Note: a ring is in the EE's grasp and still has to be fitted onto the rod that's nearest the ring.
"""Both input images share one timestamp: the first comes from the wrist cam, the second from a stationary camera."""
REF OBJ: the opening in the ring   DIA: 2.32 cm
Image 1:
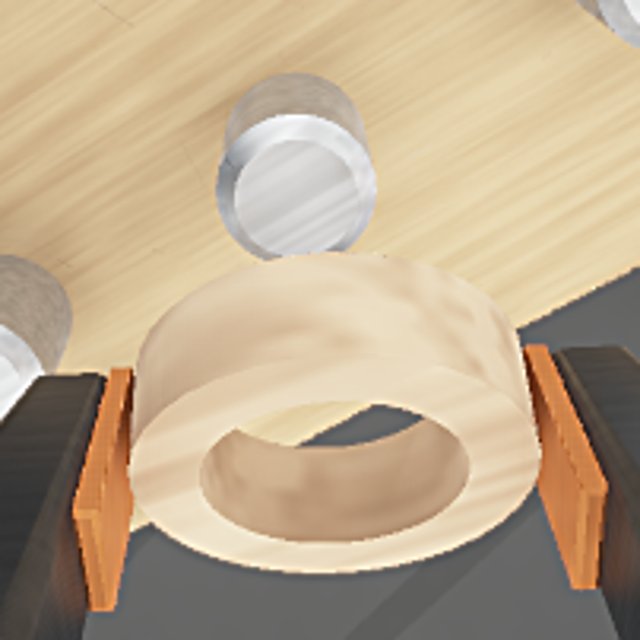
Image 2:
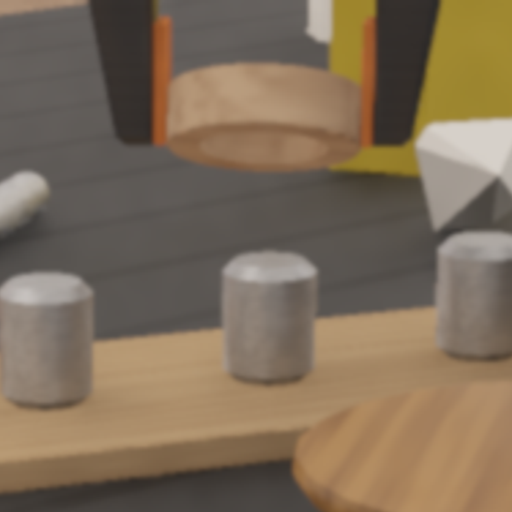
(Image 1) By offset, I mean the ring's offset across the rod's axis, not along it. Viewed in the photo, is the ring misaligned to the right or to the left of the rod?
Right

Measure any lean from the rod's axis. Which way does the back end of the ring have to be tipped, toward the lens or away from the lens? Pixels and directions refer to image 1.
Toward the lens

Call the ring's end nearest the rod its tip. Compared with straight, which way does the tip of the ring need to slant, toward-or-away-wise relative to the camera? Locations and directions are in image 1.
Away from the camera

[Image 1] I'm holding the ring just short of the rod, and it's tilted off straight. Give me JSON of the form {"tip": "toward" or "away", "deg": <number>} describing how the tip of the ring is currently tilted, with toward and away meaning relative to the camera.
{"tip": "toward", "deg": 25}

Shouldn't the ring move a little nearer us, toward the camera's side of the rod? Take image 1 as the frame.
Yes

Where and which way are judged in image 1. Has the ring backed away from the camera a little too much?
Yes
